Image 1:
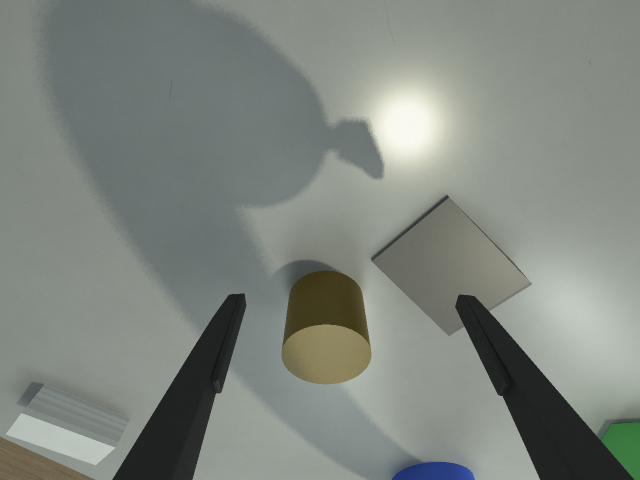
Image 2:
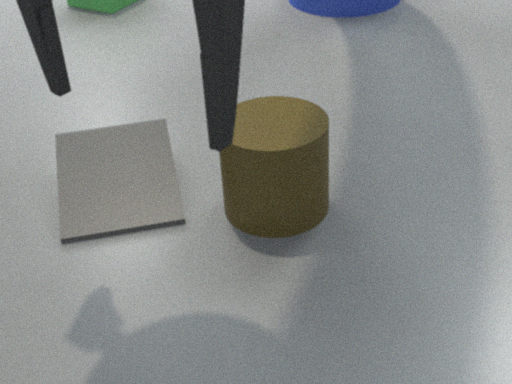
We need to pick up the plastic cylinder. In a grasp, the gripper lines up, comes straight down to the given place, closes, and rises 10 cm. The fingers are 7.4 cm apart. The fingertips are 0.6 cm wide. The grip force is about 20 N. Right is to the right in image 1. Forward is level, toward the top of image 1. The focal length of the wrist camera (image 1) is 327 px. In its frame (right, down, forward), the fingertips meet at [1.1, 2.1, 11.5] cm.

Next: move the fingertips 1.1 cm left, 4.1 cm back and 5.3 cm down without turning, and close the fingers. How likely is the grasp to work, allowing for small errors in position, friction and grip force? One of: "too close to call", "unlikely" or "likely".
unlikely

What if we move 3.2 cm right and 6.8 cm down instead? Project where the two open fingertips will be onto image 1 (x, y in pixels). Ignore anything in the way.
[331, 211] and [471, 212]

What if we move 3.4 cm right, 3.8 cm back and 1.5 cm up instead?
[341, 403] and [540, 405]
